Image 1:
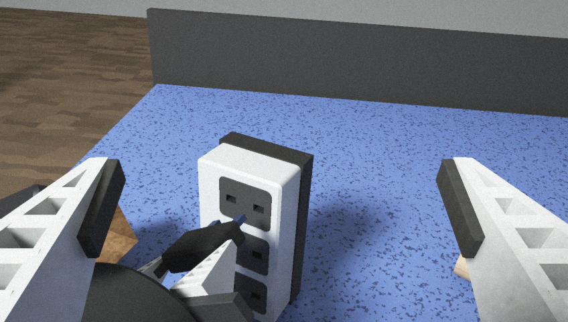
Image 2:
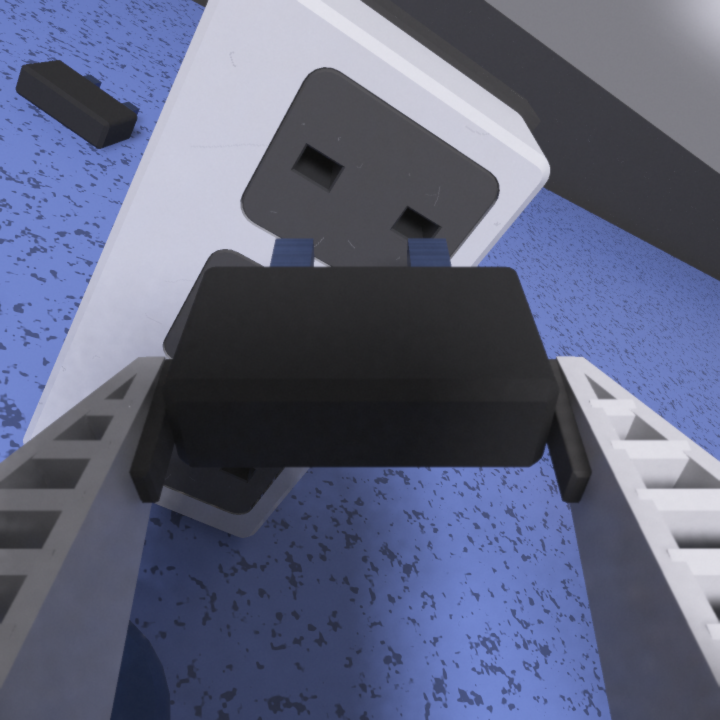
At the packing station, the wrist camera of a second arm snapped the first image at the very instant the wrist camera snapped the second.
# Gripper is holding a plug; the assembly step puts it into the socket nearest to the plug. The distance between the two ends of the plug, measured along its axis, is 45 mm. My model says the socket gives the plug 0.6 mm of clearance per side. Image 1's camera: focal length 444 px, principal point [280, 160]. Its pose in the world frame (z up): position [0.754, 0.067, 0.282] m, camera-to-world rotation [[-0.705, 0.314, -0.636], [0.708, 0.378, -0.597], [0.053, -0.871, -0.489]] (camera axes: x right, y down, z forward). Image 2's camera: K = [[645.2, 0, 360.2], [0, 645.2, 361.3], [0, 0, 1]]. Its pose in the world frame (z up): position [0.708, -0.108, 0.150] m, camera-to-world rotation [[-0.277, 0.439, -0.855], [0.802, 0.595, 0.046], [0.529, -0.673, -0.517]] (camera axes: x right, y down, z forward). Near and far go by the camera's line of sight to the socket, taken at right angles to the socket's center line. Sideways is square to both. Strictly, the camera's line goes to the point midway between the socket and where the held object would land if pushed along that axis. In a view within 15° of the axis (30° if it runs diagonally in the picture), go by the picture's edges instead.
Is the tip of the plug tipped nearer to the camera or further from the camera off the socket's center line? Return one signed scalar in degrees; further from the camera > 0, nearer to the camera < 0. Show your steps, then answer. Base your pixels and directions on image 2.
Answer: Tip at [360, 247]
30 mm back along its center line: [360, 357]
If it were straight, that would be at [353, 350]
The difference has a component of 6.9 px further from the camera
At about 6.15 px/mm, that's 6.9 / 6.15 = 1.1 mm
Its back end leans asin(1.1 / 30) = 2° that way, so its tip points nearer to the camera
Answer: -2
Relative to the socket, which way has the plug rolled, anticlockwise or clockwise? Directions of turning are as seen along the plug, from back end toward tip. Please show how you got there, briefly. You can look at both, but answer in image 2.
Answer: Across its tip, its midline runs from [276, 247] to [444, 247]
Matched to the socket, that would run from [286, 206] to [428, 285]
So it's rolled about 32° anticlockwise
Answer: anticlockwise
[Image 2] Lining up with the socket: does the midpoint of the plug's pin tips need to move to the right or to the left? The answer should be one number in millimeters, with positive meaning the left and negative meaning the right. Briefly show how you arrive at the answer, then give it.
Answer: Tip at [360, 247], socket at [368, 199]
Gap along the axis ≈ 17.7 mm
Pushed straight in, it lands at [363, 205]
Its miss has a component of 4.2 px to the left
Scale that way ≈ 5.25 px/mm
Offset = 4.2 / 5.25 = 0.8 mm
Answer: -0.8
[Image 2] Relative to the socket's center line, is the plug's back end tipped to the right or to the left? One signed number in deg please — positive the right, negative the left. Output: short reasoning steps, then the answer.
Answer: Tip at [360, 247]
30 mm back along its center line: [360, 357]
If it were straight, that would be at [353, 350]
The difference has a component of 7.7 px to the right
At about 7.57 px/mm, that's 7.7 / 7.57 = 1.0 mm
Its back end leans asin(1.0 / 30) = 2° that way, so its tip points to the left
Answer: 2
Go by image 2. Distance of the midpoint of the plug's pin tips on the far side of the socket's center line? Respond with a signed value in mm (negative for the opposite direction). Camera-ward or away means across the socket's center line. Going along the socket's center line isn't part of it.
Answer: 1.4
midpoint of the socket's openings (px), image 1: [244, 204]
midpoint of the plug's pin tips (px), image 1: [229, 219]
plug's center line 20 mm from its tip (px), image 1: [213, 237]
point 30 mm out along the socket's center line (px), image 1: [219, 227]
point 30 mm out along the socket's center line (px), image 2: [363, 276]
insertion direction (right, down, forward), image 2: [0.03, -0.59, 0.80]
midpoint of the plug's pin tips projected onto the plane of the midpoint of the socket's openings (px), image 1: [244, 206]
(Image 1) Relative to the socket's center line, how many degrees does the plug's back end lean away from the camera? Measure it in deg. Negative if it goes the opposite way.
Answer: -1
